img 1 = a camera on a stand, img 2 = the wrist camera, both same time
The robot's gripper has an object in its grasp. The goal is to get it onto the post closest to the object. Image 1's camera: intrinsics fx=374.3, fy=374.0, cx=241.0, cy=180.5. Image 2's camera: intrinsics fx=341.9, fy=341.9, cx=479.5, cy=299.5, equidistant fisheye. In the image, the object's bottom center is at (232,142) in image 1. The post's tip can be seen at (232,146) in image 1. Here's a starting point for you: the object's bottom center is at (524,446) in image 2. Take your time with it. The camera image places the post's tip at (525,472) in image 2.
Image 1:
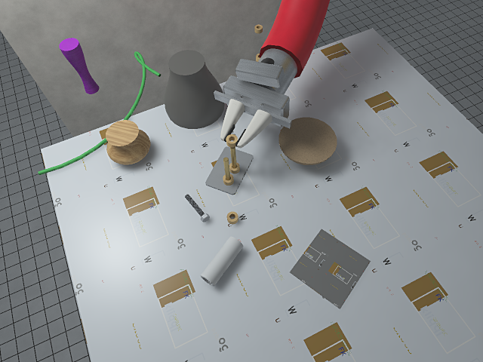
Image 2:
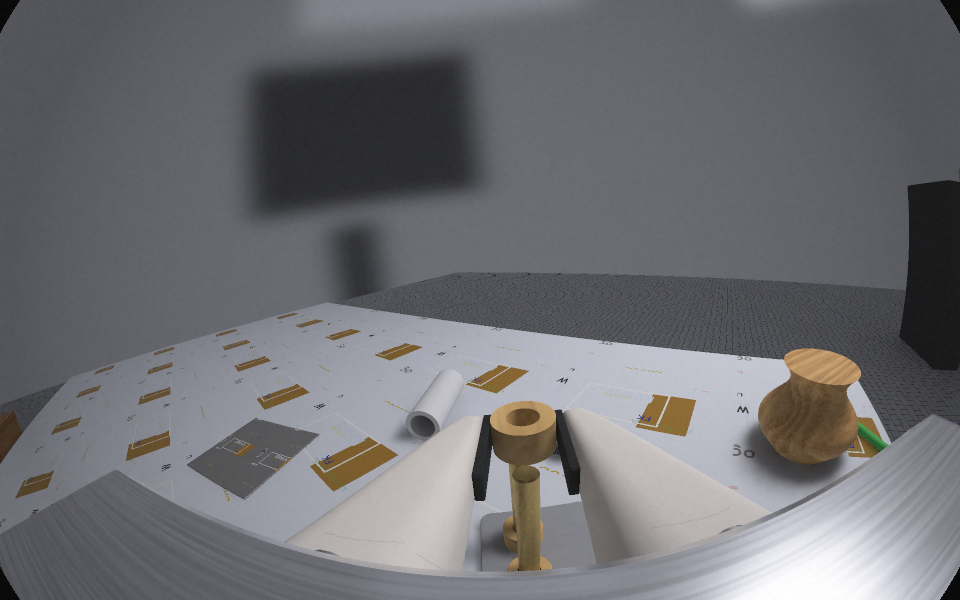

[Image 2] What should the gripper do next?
It's lined up and straight, so push it straight on.
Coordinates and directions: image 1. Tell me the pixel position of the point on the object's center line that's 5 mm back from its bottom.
(232,140)
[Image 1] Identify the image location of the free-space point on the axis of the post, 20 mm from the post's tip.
(231,138)
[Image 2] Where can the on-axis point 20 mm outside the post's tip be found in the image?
(522,415)
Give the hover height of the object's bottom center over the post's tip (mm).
10 mm
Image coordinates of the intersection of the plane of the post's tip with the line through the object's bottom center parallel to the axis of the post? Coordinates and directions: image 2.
(526,472)
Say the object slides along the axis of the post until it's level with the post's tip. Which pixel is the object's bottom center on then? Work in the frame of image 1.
(232,146)
